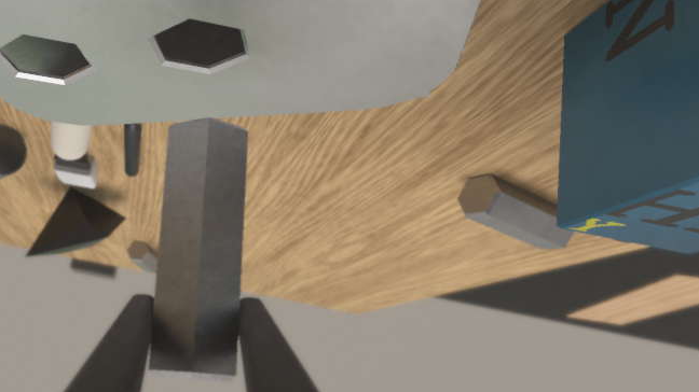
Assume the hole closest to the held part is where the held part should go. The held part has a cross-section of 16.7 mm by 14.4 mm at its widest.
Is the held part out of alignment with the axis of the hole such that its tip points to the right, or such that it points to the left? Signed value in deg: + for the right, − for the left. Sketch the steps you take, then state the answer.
Tip at [208, 132]
30 mm back along its center line: [197, 291]
If it were straight, that would be at [204, 291]
The difference has a component of 7.0 px to the left
At about 5.71 px/mm, that's 7.0 / 5.71 = 1.2 mm
Its rear end leans asin(1.2 / 30) = 2° that way, so its tip points to the right
=> 2
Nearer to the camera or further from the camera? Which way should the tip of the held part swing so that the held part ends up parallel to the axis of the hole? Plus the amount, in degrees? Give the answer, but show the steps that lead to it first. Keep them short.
If it were straight, the held part would be seen about 67° from end-on
It's seen about 68° from end-on
Its rear end leans 68 - 67 = 1° further from the camera, so its tip points nearer to the camera
=> 1 deg further
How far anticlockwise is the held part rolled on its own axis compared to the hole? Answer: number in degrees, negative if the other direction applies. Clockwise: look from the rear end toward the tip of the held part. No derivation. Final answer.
-12
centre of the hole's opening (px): [200, 48]
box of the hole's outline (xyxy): [154, 22, 245, 70]
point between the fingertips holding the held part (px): [196, 310]
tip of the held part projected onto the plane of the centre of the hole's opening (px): [210, 47]
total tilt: 3 deg
